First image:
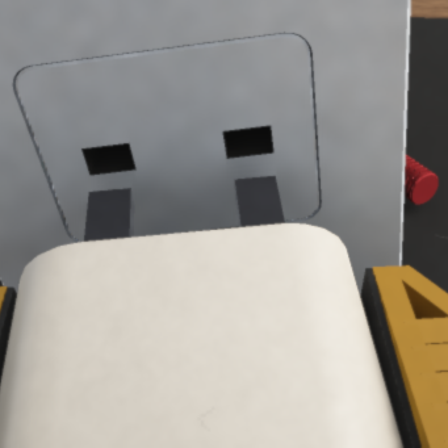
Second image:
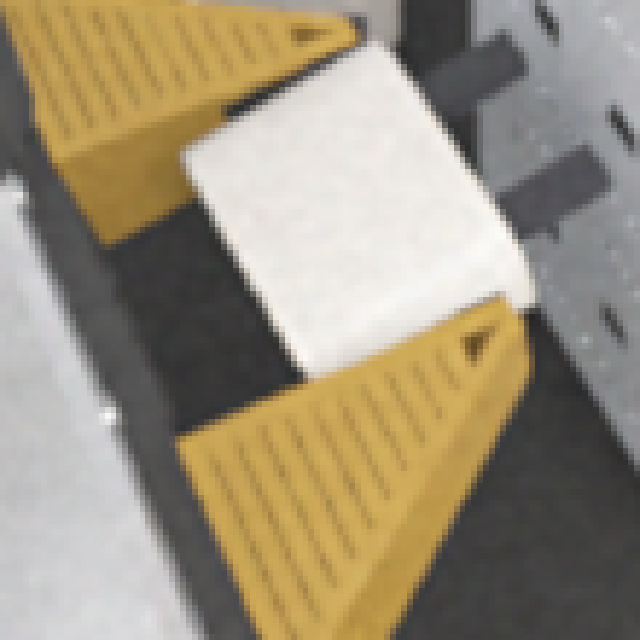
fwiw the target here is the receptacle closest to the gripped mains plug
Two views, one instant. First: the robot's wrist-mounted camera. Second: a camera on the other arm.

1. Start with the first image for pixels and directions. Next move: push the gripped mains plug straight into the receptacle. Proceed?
No. Swing the gripped mains plug's rear end 5° left and 10° towards the camera, pivoting on its tip. Roll it 6° counterclockwise, as seen from its rear end. Shift the gripped mains plug 1.3 mm left and 4.5 mm towards the camera. Then guide it straight in.
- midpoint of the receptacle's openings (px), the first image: (178, 150)
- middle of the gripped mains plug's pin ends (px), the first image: (183, 189)
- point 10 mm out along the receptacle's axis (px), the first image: (175, 190)
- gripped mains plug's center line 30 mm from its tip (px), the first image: (194, 381)
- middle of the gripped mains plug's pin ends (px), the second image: (559, 106)
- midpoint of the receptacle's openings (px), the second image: (584, 73)
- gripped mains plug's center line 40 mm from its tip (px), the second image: (308, 255)
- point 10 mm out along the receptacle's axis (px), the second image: (518, 99)
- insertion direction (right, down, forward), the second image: [0.90, -0.36, 0.25]
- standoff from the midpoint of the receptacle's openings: 3.9 mm
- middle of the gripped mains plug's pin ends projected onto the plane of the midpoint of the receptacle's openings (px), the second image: (584, 96)
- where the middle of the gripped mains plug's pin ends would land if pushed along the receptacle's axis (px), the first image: (185, 174)
